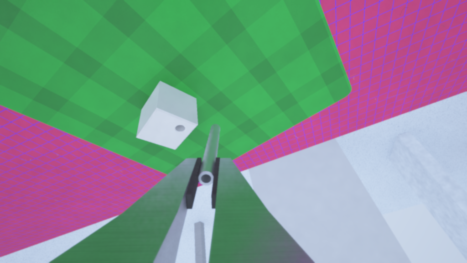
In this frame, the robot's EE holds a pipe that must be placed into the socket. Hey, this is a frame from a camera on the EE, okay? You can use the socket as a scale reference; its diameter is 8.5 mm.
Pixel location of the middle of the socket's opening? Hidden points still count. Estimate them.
[180, 128]
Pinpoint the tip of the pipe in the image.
[215, 128]
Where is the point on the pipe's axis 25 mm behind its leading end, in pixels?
[213, 138]
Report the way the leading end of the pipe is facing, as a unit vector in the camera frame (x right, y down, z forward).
[-0.03, -0.31, 0.95]
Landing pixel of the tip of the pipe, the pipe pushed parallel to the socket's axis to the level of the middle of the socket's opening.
[215, 125]
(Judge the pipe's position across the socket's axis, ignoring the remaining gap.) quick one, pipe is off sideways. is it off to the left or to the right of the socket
to the right
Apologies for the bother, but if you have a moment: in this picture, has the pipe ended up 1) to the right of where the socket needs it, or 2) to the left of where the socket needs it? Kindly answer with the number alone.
1
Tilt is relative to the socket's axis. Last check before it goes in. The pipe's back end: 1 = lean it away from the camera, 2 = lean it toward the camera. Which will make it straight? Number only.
1
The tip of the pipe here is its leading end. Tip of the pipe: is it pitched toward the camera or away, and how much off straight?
Away, 30°
